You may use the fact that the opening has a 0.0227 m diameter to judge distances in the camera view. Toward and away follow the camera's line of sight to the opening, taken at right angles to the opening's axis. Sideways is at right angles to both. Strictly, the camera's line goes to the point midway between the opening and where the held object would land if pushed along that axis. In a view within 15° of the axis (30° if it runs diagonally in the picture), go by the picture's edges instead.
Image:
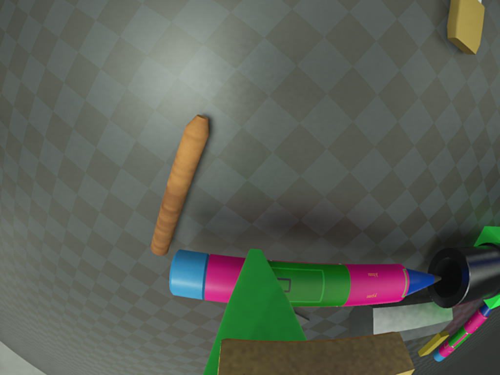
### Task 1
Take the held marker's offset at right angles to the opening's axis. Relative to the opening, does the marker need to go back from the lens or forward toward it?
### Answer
Forward toward the lens, 1.8 mm.
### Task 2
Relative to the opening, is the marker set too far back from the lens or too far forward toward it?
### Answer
Too far back from the lens, 1.8 mm.
